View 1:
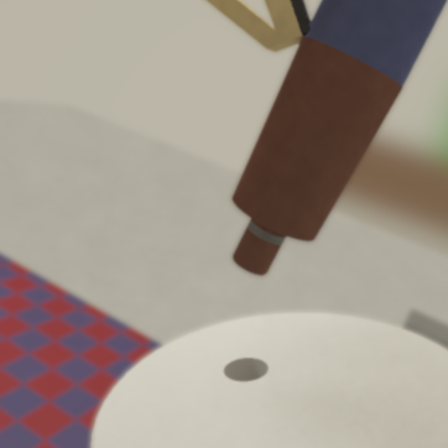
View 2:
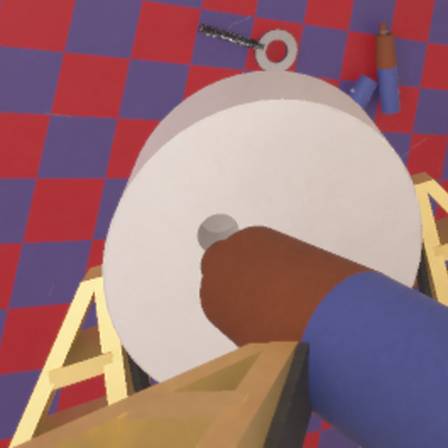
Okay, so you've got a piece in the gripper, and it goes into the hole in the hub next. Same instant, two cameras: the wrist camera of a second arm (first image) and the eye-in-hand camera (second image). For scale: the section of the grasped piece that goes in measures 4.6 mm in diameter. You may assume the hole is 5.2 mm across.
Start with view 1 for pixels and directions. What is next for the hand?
Swing the piece's tail end 27° left and 5° away from the camera, pivoting on its tip. Move the piece 0.8 mm left and 1.9 mm toward the camera. Then slide it straight in.
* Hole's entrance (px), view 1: (246, 369)
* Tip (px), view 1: (249, 265)
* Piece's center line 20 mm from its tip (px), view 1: (329, 108)
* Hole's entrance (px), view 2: (218, 233)
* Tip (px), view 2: (218, 260)
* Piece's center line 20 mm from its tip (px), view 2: (320, 321)
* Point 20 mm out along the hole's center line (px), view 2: (214, 316)
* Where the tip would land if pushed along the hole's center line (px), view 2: (220, 217)
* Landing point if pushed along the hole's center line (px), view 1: (252, 360)
